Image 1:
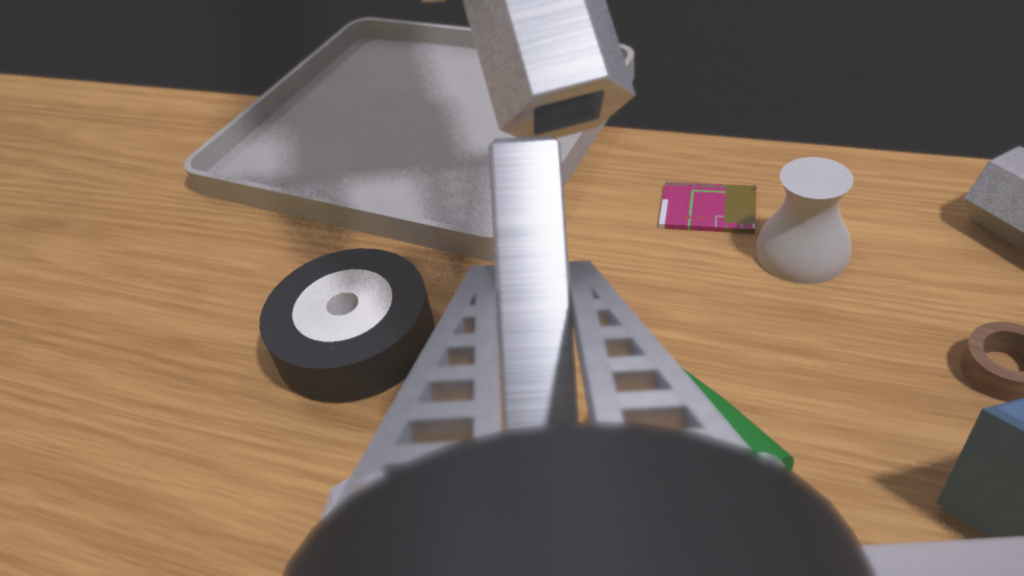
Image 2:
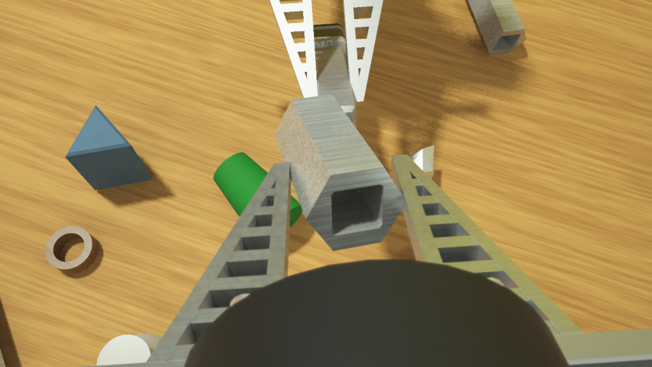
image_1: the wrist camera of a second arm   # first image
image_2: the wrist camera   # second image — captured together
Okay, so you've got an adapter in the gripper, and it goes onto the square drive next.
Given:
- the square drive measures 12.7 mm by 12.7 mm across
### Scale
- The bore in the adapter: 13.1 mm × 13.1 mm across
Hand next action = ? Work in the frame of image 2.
Swing the adapter's tail end 12° left, pivoting on its leading end. Shift the adapter 8 mm right and 2 mm farther from the camera. Then slide it straight on.
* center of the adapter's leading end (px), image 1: (567, 113)
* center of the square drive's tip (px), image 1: (523, 147)
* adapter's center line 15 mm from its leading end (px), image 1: (546, 41)
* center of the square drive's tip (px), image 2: (338, 125)
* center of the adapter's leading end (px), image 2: (313, 128)
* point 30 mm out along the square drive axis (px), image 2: (344, 169)
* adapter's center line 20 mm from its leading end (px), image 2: (328, 156)
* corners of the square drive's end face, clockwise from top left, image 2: (321, 112), (353, 110), (354, 138), (323, 140)
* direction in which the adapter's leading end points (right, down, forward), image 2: [-0.24, -0.50, 0.83]
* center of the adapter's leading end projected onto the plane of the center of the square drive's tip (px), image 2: (313, 122)
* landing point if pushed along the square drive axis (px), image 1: (569, 140)
